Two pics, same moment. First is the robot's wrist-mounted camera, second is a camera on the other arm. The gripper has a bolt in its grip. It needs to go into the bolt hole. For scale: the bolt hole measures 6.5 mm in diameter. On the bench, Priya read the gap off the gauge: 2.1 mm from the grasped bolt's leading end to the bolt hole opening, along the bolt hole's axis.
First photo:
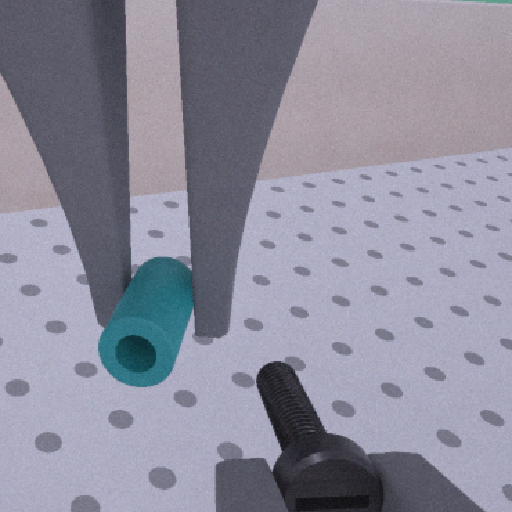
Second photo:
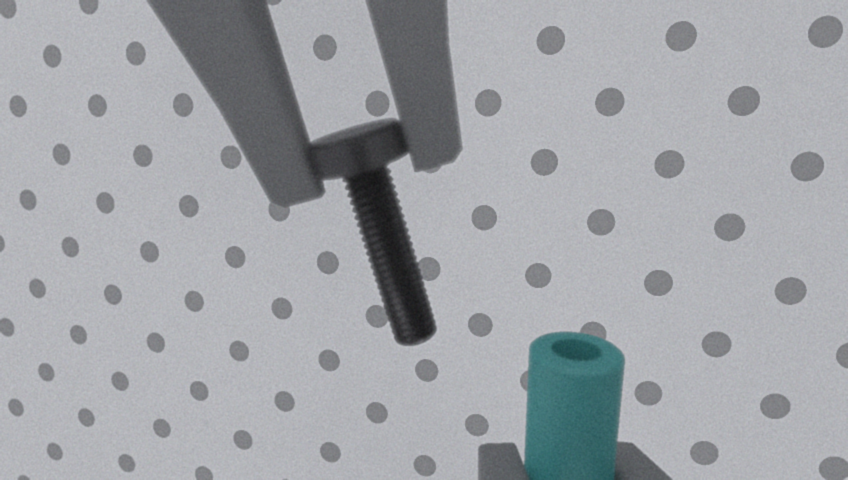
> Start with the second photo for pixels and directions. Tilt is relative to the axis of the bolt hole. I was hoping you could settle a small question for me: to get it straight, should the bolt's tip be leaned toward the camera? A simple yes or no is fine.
Yes
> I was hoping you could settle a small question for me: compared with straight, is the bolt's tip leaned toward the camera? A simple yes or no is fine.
No
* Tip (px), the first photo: [275, 379]
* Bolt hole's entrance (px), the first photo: [135, 354]
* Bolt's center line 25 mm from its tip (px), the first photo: [324, 486]
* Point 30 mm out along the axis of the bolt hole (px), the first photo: [74, 492]
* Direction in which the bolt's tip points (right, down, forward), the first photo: [-0.03, -0.18, 0.98]
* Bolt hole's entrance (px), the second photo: [576, 349]
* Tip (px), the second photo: [416, 334]
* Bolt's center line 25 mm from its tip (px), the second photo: [359, 153]
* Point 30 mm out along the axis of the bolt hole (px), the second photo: [591, 117]
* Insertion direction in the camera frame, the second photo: [0.01, 0.97, 0.24]
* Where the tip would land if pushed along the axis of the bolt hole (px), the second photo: [416, 348]
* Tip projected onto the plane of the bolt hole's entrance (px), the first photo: [276, 371]
